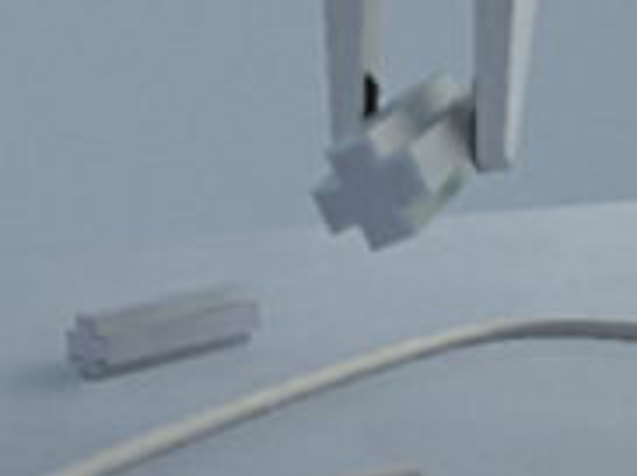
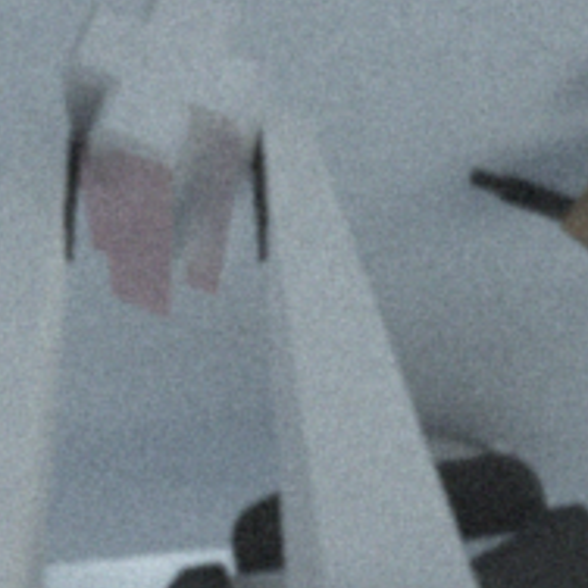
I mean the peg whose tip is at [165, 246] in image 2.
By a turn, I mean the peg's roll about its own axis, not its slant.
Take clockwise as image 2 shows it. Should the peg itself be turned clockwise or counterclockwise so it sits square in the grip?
Counterclockwise
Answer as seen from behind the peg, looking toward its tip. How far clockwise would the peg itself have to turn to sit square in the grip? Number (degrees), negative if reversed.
-21
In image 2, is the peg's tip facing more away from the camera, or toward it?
Away
